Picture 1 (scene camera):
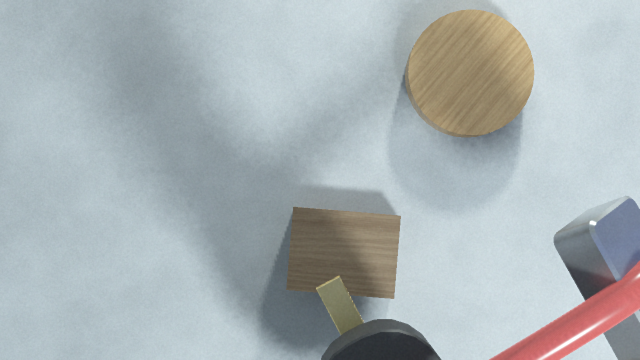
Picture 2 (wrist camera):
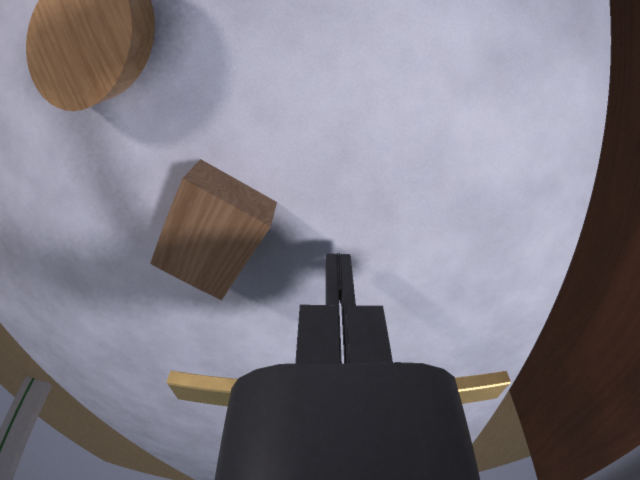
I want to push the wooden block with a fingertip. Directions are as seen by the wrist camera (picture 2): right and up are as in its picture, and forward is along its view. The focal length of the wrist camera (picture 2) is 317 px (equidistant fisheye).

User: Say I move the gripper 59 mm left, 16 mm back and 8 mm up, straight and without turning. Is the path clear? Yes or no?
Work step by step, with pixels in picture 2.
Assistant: Path of the gripper's tip: (337, 259) to (216, 245)
Height above the table: 14 mm to 23 mm
After 37 mm, a finger hits the wooden block at (253, 249).
Answer: No

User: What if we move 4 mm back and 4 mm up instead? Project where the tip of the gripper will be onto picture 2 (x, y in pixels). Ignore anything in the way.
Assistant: (338, 252)

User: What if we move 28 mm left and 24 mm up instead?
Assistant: (283, 213)
